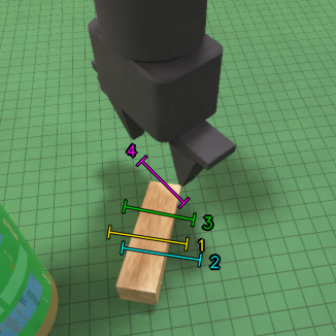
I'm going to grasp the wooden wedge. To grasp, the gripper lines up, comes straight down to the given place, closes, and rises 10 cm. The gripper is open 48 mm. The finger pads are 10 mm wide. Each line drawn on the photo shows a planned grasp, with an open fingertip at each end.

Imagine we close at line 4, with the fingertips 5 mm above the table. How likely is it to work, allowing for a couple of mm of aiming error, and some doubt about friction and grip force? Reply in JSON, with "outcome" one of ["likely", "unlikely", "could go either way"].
{"outcome": "unlikely"}
